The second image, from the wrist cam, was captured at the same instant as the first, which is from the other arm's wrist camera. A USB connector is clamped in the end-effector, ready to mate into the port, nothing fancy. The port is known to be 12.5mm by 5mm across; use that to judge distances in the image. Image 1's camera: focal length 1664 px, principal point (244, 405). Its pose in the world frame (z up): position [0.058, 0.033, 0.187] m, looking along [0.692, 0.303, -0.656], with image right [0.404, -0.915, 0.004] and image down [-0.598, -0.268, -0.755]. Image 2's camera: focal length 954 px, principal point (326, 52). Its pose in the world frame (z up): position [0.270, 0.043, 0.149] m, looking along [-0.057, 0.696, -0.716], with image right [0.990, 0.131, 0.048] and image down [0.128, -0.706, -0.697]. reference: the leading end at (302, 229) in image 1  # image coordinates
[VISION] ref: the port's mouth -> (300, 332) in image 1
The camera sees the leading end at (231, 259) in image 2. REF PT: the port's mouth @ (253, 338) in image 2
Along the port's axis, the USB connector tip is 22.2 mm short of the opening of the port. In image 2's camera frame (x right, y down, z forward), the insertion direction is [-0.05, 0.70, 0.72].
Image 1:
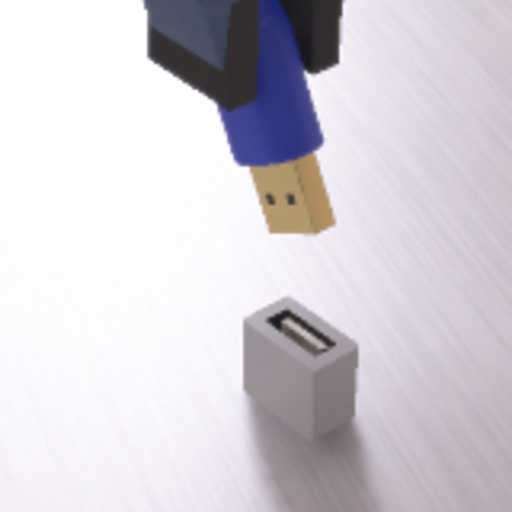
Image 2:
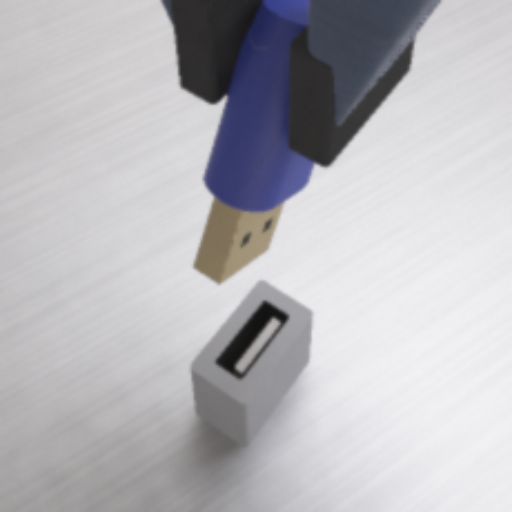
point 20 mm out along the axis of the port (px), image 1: (304, 231)
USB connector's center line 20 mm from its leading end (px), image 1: (264, 104)
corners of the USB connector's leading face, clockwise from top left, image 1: (268, 234), (290, 223), (337, 224), (315, 235)
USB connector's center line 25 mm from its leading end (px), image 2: (284, 92)
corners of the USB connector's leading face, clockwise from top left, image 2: (191, 268), (242, 234), (269, 250), (219, 286)
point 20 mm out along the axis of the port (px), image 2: (252, 266)
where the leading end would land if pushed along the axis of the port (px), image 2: (234, 340)
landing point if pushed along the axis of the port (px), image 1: (298, 342)
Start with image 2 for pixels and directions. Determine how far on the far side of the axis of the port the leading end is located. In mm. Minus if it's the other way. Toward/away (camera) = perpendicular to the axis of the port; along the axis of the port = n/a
-0.2
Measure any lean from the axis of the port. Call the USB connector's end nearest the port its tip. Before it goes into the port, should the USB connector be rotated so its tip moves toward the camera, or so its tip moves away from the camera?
It should be rotated so its tip moves away from the camera.
